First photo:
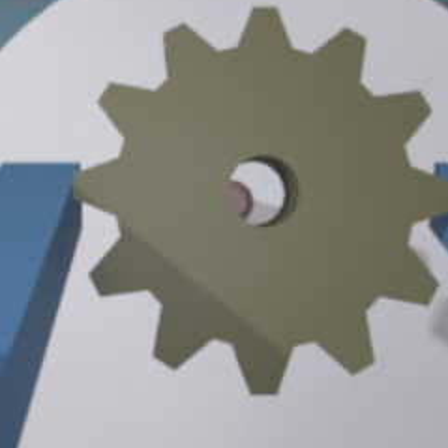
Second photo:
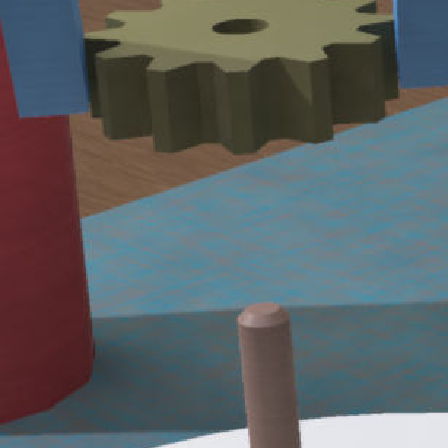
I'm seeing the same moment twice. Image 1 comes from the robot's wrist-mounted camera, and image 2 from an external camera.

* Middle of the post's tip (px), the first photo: (232, 201)
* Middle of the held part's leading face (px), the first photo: (252, 193)
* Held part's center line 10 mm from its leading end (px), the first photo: (261, 191)
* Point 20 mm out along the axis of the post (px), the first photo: (241, 199)
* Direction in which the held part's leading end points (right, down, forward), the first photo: [0.00, 0.19, 0.98]
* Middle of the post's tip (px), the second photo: (263, 308)
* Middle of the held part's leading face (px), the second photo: (246, 105)
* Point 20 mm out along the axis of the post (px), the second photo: (253, 197)
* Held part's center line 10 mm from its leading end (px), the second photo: (241, 46)
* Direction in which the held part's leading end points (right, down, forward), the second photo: [0.03, 0.93, 0.35]
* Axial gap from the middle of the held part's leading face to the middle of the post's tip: 36.0 mm
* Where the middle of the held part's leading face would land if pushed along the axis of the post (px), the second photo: (265, 306)
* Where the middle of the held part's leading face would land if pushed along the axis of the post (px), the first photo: (233, 198)

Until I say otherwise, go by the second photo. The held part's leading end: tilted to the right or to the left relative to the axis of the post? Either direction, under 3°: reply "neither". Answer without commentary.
neither

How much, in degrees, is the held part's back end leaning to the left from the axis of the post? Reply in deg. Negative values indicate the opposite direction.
0

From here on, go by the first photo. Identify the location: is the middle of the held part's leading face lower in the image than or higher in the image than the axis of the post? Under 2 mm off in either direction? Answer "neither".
neither

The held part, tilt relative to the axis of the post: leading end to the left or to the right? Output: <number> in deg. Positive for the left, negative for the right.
0
